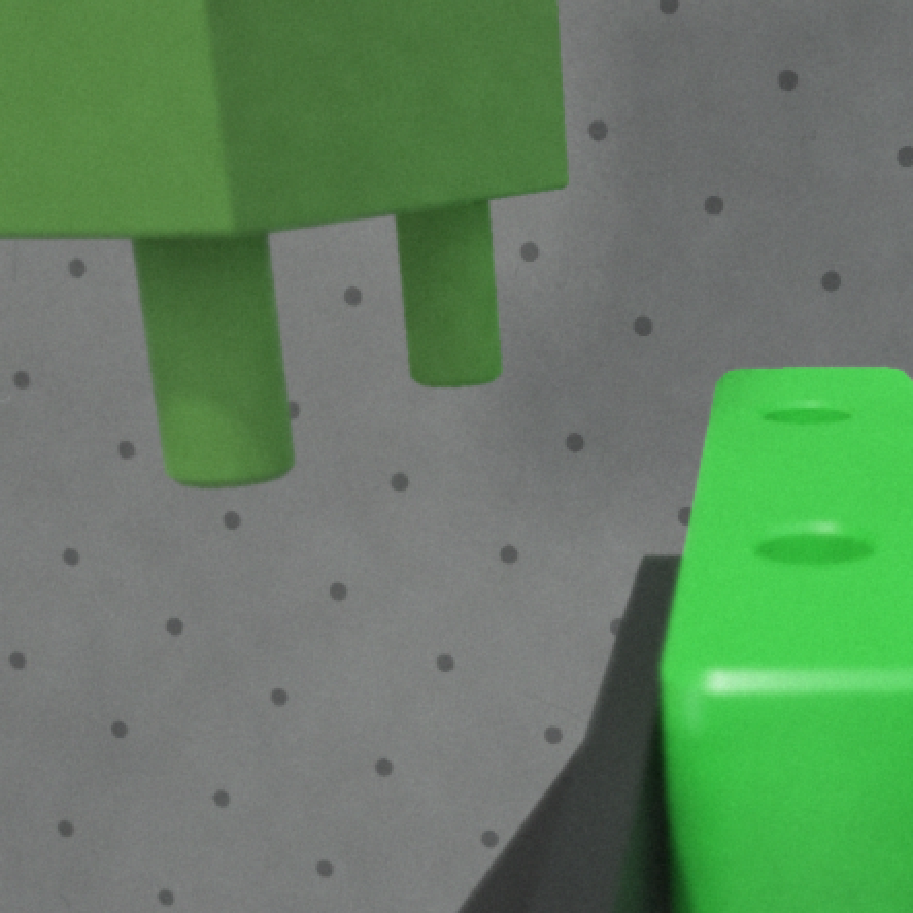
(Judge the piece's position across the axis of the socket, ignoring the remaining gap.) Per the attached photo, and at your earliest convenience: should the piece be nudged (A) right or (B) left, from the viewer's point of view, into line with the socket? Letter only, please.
A
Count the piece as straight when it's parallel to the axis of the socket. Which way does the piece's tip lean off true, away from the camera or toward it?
Toward
